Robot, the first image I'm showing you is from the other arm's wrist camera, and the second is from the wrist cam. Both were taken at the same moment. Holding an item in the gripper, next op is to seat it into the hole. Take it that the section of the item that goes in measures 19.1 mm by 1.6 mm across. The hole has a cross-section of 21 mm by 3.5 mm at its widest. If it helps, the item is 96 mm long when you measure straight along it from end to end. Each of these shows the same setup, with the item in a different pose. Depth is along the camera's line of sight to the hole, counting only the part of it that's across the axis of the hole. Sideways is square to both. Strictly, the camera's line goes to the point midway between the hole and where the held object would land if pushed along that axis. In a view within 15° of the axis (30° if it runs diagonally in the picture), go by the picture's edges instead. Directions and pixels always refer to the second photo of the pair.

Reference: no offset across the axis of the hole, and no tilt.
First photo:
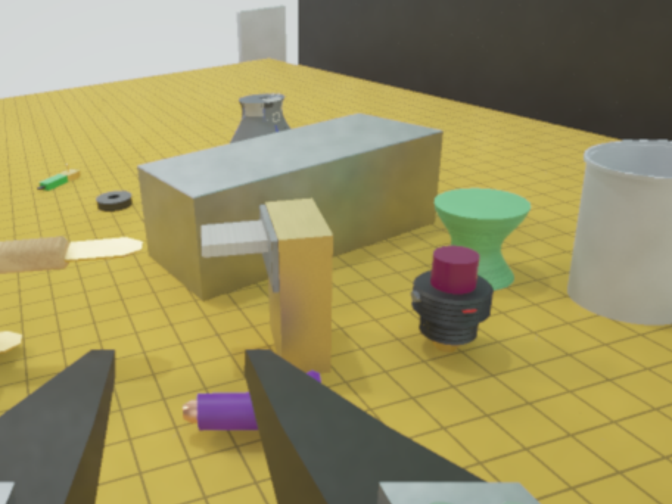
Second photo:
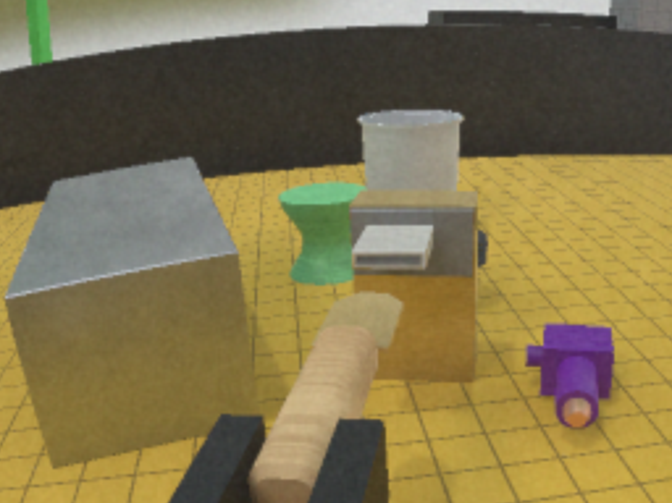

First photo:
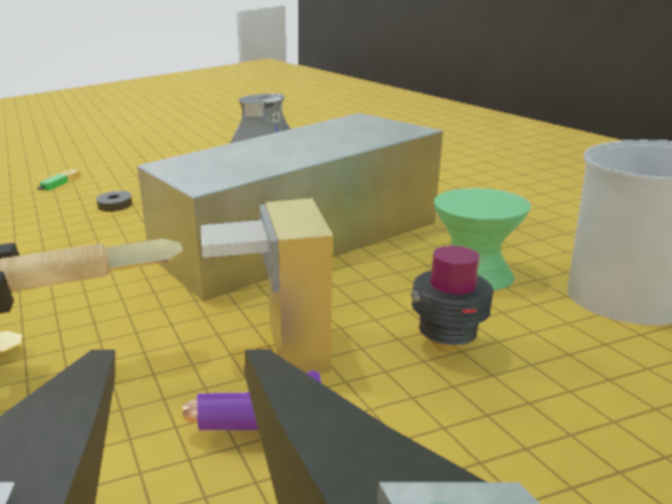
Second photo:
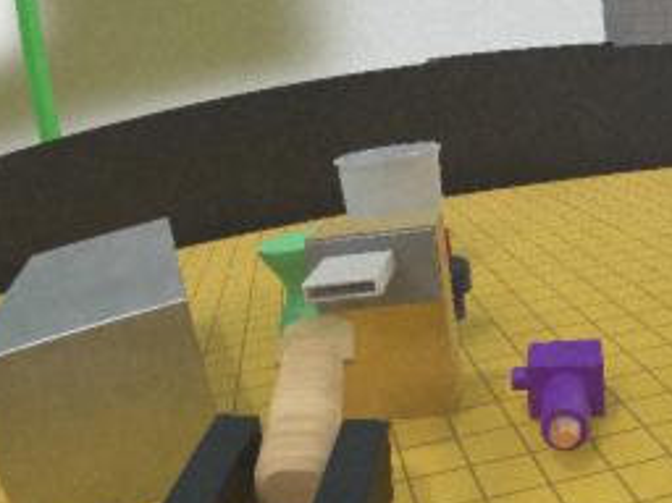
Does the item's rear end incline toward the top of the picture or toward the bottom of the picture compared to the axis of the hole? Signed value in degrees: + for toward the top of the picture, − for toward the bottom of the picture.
1
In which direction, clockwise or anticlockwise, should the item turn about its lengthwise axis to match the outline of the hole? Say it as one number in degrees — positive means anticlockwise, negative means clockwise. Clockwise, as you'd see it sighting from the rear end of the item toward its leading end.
7
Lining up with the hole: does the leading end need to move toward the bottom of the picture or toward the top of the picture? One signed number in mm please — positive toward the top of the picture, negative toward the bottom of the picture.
5.0
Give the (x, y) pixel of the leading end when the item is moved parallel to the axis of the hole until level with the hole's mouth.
[328, 305]

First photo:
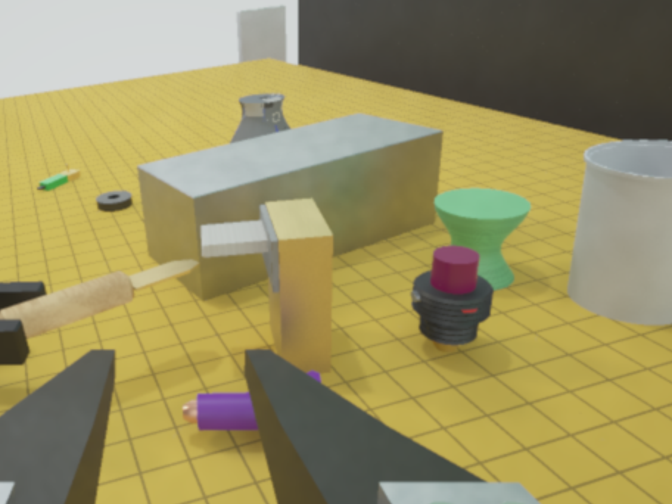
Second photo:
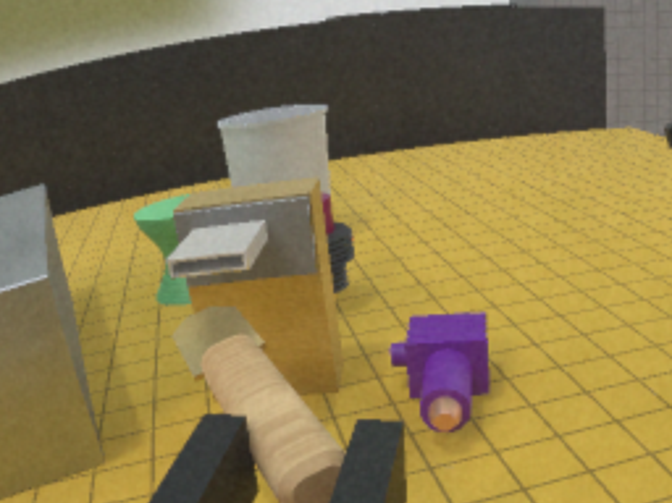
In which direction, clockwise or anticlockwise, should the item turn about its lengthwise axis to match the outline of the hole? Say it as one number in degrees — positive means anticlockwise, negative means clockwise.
-9
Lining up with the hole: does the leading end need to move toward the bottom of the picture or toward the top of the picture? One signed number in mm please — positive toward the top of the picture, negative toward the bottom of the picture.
12.9
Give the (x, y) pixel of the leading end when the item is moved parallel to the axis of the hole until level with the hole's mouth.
[201, 308]

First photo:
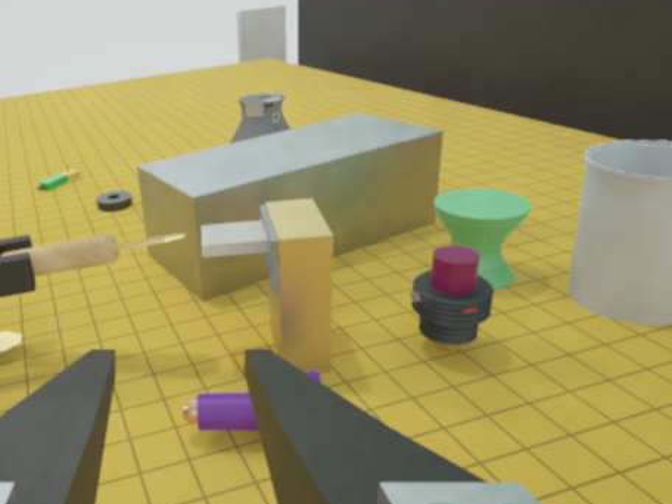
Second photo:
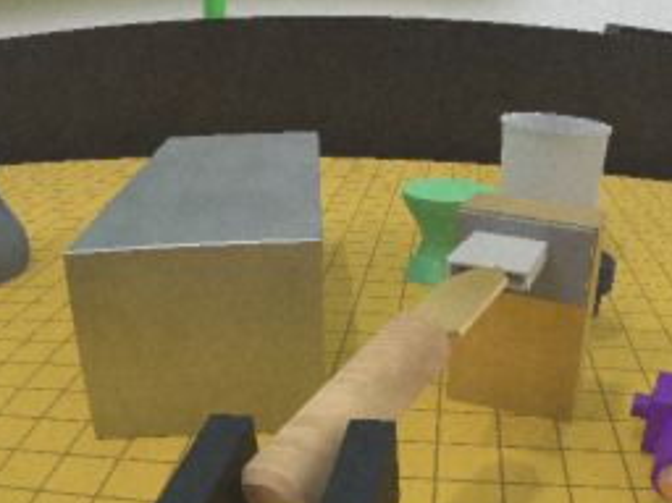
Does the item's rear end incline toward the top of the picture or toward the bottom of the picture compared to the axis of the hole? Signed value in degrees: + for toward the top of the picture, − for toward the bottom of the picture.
-9
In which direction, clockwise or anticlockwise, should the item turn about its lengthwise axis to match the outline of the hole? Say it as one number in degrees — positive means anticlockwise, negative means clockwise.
-18
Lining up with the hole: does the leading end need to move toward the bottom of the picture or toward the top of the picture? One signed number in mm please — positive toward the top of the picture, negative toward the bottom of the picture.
-4.4
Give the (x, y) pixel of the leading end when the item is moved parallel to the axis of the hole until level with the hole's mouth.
[493, 260]
